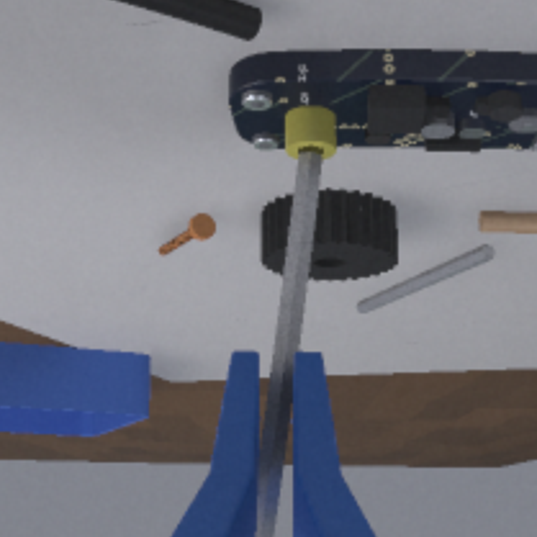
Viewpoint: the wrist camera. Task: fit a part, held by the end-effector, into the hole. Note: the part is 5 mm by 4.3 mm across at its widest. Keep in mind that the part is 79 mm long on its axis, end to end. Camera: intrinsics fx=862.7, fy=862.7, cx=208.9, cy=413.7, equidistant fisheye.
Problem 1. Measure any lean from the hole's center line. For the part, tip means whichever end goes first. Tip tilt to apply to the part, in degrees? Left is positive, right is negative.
+7°
